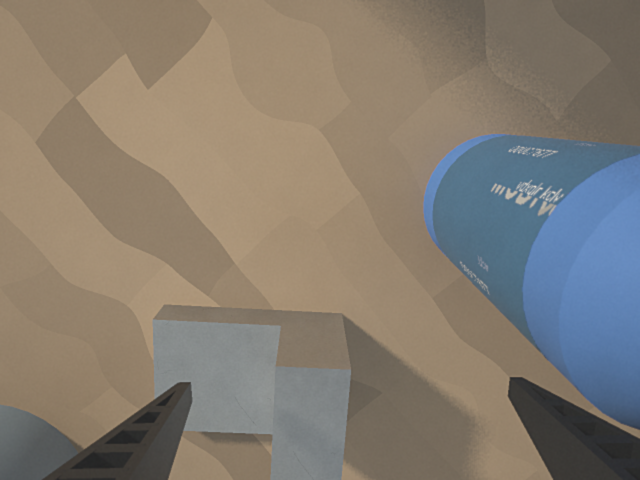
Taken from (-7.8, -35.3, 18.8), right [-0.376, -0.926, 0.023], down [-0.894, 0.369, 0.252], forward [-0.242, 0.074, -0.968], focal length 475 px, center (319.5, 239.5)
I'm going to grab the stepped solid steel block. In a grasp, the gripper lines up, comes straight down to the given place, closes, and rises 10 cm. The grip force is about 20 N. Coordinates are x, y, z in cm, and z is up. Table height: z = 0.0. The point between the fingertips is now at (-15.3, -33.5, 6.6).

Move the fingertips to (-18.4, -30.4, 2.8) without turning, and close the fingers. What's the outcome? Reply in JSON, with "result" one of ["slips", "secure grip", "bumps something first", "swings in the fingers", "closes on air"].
{"result": "secure grip"}

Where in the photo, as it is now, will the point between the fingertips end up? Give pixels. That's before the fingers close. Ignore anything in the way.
(295, 425)
